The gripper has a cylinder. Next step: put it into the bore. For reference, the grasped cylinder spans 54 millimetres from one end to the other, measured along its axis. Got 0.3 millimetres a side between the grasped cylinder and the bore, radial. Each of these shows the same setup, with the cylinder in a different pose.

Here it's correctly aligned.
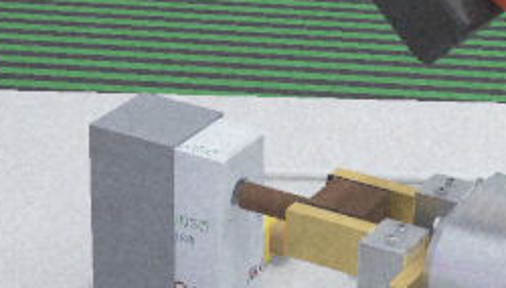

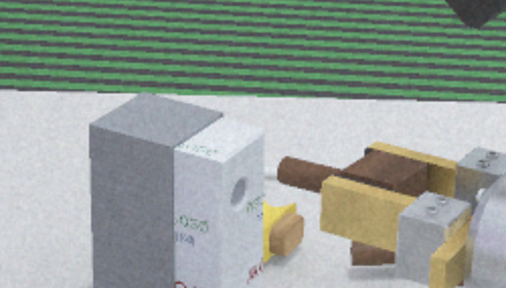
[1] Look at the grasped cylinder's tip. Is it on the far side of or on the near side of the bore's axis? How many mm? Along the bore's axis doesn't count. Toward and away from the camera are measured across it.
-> near side, 7.9 mm
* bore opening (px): (240, 193)
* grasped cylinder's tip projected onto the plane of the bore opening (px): (240, 157)
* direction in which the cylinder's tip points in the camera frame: [-0.86, -0.16, 0.48]
